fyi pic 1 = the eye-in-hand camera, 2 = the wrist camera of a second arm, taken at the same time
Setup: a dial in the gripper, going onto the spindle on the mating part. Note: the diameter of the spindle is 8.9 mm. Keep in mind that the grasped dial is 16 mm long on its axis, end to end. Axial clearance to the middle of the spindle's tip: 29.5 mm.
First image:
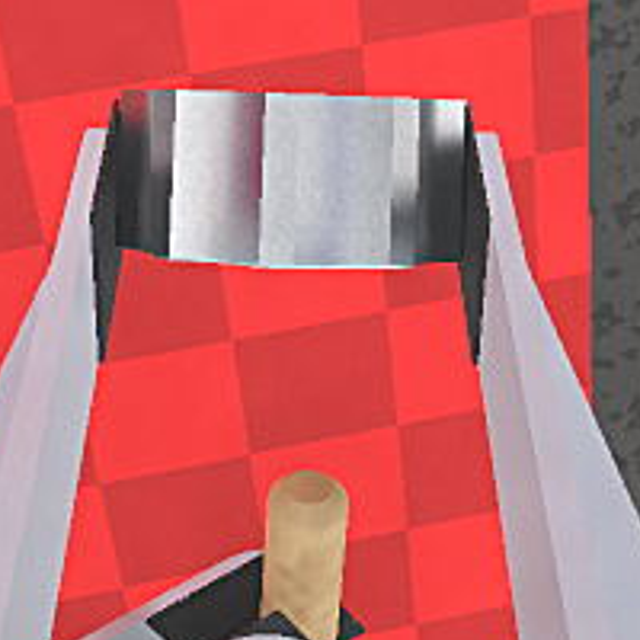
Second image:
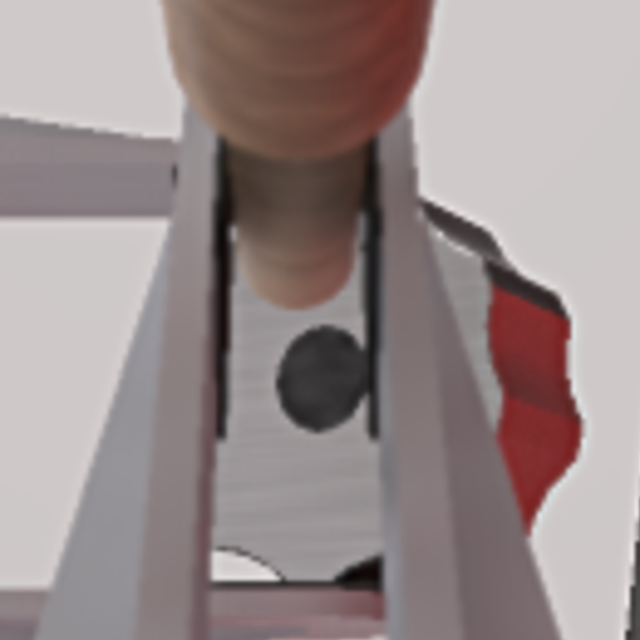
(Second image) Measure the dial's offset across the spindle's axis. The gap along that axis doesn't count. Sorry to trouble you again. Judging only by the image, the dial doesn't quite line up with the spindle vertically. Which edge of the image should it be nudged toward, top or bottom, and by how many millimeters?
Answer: Top, 3.7 mm
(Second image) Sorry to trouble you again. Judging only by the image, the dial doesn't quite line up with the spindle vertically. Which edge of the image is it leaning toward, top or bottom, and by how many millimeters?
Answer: Bottom, 3.7 mm
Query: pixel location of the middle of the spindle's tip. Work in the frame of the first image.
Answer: (309, 487)
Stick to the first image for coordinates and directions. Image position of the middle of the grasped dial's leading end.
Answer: (289, 250)
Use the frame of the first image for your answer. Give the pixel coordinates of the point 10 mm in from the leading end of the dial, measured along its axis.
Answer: (293, 152)
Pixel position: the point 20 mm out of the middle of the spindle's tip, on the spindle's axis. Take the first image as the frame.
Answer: (320, 340)
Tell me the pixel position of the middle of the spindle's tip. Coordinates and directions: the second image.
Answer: (297, 256)
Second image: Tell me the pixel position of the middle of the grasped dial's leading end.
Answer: (321, 378)
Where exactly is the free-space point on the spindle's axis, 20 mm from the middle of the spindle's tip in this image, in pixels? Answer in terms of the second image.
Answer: (296, 313)
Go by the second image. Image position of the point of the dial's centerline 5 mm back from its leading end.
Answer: (350, 388)
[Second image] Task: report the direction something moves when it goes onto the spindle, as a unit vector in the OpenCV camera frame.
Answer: [0.00, -0.37, -0.93]
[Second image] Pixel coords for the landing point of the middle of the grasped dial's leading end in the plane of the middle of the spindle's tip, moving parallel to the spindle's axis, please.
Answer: (326, 304)
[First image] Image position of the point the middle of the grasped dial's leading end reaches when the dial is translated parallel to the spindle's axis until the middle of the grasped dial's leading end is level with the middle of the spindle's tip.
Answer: (275, 471)
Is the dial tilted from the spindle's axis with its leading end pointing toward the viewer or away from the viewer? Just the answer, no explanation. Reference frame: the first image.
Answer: toward
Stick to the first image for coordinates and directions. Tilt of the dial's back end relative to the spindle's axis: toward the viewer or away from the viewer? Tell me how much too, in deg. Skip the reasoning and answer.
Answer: 30 degrees away
